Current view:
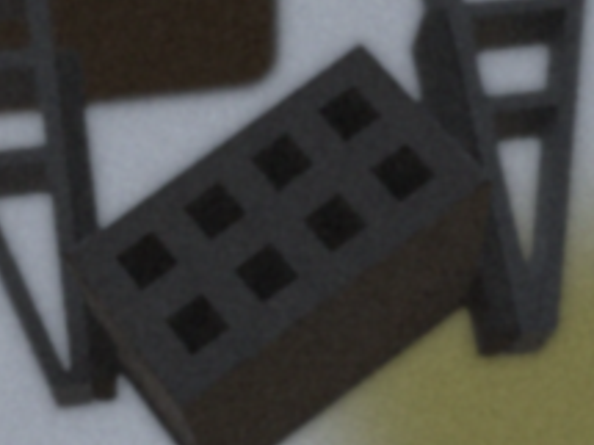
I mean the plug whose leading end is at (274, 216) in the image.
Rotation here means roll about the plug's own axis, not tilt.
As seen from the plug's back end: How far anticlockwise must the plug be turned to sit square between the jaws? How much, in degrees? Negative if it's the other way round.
28.4
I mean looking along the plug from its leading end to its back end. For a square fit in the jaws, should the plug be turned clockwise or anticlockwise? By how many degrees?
clockwise, 28.4 degrees
